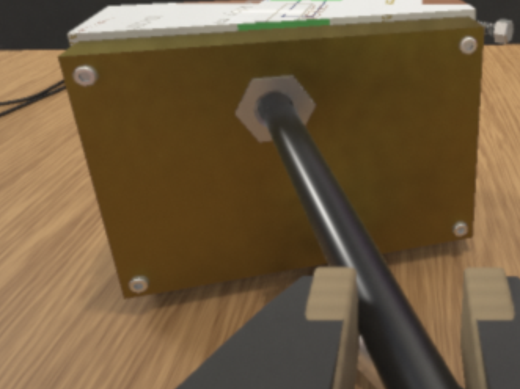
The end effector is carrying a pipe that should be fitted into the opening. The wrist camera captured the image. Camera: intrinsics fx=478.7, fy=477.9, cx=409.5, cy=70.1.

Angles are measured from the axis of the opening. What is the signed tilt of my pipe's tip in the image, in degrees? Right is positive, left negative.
-13°
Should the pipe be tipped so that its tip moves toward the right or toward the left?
Its tip should move toward the right.
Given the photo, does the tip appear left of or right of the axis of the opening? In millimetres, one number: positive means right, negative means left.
1.3
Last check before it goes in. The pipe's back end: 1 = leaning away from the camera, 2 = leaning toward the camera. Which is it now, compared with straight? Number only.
1
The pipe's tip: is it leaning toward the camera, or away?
toward
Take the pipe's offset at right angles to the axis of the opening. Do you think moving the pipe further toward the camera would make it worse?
No
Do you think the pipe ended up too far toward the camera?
No
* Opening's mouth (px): (276,109)
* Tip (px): (280,116)
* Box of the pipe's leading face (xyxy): [263, 102, 296, 130]
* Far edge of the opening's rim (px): (275,125)
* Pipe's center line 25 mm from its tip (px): (303,161)
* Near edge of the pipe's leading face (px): (280,102)
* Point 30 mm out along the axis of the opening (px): (274,162)
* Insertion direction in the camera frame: [-0.24, -0.34, 0.91]
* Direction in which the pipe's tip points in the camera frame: [-0.45, -0.37, 0.81]
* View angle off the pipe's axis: 30°
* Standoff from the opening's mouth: 2.5 mm
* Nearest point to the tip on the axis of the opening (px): (275,113)
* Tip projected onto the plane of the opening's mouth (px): (280,113)
